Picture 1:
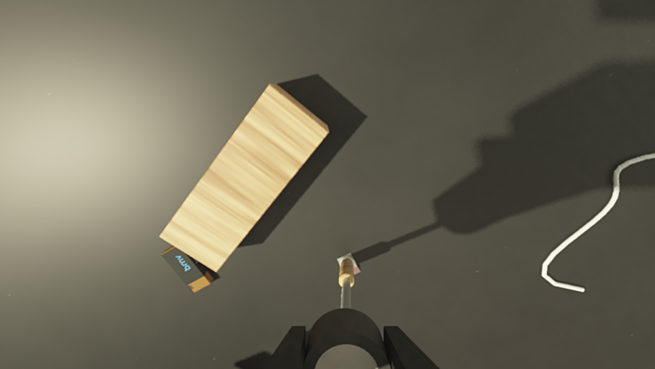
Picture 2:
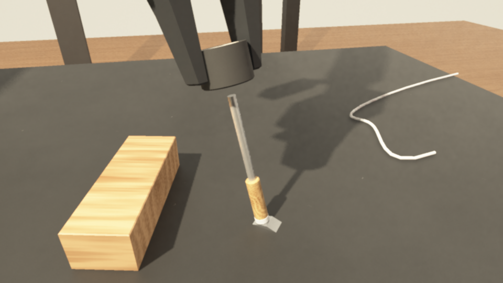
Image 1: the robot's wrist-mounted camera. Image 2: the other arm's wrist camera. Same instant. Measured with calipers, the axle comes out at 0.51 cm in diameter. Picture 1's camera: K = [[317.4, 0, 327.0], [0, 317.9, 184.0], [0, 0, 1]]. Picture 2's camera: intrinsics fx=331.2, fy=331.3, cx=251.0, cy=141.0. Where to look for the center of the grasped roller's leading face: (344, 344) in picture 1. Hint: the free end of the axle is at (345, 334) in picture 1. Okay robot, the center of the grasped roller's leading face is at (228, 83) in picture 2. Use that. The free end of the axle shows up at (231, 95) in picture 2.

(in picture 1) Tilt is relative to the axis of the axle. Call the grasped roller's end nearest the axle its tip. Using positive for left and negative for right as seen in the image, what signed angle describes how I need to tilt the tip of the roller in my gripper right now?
-2°

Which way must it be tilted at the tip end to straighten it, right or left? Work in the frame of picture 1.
right

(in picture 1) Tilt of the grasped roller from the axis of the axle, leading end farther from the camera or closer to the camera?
farther

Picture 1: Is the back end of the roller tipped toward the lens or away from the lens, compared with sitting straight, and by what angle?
Toward the lens, 5°

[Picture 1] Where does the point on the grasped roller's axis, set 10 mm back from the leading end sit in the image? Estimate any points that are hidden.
(345, 358)

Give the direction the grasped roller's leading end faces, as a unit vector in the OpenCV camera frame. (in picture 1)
[0.03, -0.02, 1.00]

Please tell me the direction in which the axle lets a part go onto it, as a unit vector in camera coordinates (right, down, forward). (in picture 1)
[0.07, -0.10, 0.99]

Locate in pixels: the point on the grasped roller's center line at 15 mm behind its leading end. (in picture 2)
(221, 57)

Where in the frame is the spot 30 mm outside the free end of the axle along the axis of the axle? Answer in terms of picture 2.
(218, 43)

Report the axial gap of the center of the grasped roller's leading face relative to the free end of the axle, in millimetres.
7.3

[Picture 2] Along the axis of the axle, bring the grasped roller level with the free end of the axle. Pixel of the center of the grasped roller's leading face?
(231, 95)

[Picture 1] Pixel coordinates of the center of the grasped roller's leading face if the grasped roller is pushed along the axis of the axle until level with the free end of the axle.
(345, 334)

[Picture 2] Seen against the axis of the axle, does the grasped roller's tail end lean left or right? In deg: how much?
0°

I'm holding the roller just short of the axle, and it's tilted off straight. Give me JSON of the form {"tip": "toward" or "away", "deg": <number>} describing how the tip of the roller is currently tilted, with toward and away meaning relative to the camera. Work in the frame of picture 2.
{"tip": "toward", "deg": 5}

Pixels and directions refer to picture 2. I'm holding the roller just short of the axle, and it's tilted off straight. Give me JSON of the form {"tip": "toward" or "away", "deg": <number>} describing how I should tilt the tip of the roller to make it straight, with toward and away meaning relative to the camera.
{"tip": "away", "deg": 5}
